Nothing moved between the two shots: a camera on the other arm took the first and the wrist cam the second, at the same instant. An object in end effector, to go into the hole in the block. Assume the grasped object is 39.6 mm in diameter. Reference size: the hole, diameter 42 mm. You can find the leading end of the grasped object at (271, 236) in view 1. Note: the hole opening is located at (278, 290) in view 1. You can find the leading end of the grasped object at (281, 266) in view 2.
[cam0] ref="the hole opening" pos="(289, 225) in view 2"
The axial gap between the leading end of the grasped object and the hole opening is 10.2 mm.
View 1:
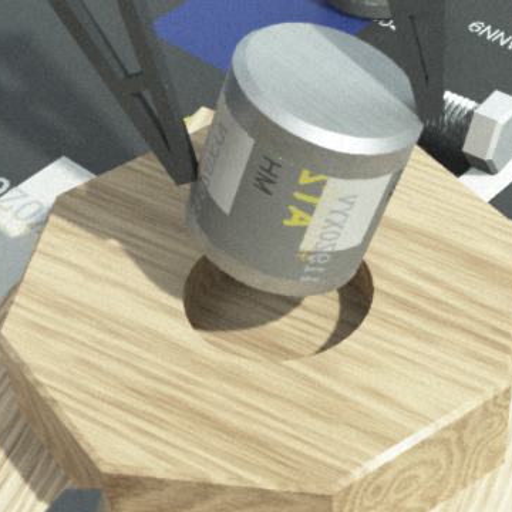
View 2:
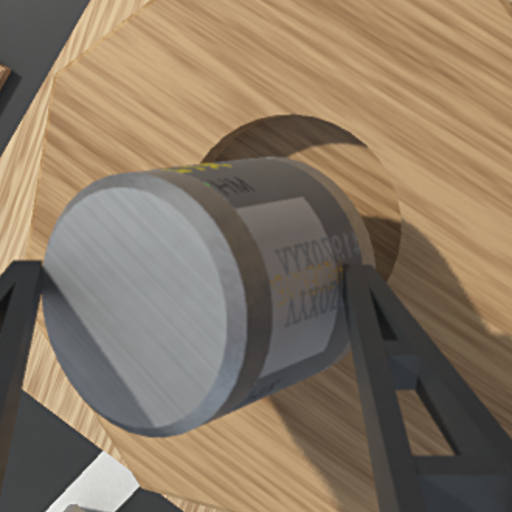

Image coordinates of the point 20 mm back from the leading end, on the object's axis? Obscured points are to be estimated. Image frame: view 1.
(299, 166)

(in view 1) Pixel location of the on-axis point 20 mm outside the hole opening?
(271, 222)

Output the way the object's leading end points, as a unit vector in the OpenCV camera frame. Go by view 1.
[-0.34, 0.64, 0.69]

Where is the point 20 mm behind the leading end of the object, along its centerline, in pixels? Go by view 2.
(216, 284)

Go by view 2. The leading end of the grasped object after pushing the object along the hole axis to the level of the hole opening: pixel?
(292, 258)

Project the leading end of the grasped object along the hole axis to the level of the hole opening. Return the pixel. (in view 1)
(275, 270)

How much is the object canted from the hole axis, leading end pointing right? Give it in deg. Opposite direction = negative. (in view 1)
-21

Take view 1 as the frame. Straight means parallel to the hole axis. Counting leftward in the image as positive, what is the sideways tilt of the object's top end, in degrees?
-21°

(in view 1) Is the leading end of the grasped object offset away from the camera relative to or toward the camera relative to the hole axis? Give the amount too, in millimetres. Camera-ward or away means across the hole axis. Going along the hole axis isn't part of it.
6.3 mm away

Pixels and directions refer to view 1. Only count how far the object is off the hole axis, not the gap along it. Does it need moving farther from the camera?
No.
